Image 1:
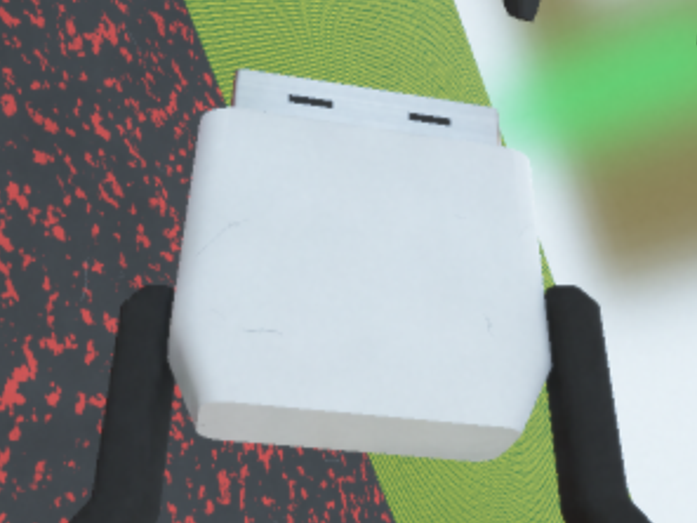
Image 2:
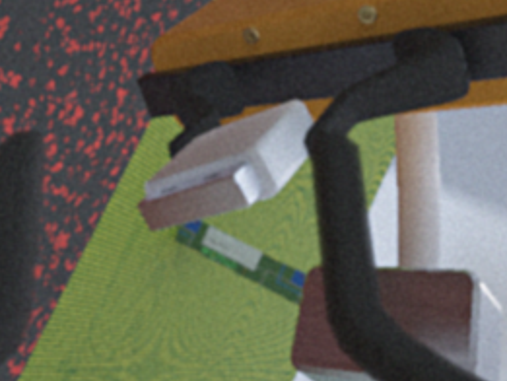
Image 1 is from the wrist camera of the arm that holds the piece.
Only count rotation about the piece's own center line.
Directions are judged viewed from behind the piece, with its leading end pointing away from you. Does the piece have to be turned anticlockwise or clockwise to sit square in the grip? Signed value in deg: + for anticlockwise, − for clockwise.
12

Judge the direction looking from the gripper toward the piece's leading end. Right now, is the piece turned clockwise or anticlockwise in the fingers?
Clockwise
